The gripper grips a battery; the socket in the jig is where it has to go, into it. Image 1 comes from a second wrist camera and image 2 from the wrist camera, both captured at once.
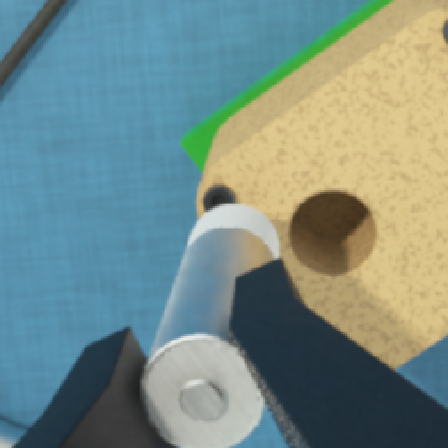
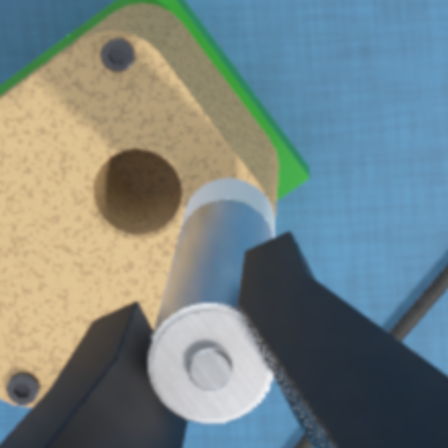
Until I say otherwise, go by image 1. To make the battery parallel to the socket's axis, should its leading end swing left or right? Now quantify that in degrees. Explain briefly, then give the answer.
Leading end at (234, 246)
50 mm back along its center line: (202, 396)
If it were straight, that would be at (212, 392)
The difference has a component of 10.1 px left
At about 8.87 px/mm, that's 10.1 / 8.87 = 1.1 mm
Its tail end leans asin(1.1 / 50) = 1° that way, so its leading end points right
=> Left, 1°
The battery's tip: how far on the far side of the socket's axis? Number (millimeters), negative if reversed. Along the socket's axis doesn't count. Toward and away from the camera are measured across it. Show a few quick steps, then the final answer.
Image 1: leading end at (234, 246), socket at (332, 234)
Image 2: leading end at (229, 221), socket at (137, 193)
Let g be the gap along the axis, d the offset away from image 1's camera, and s the offset to the right in image 1
s ≈ -16.0 mm
In image 1 it looks 0.0 mm out along the axis: 0.32 g + 0.94 d + 0.13 s = 0.0
In image 2 it looks -2.1 mm out along the axis: 0.33 g - 0.85 d + 0.41 s = -2.1
Solving: g = 10.2 mm, d = -1.3 mm
=> -1.3
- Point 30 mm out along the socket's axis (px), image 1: (341, 302)
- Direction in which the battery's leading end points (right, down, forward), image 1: [0.04, -0.17, 0.98]
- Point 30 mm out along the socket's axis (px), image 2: (105, 258)
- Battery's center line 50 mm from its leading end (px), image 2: (210, 365)
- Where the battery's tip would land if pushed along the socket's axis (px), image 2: (233, 201)
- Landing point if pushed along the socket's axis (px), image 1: (237, 226)
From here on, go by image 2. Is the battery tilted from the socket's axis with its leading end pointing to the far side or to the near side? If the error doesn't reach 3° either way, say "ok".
ok
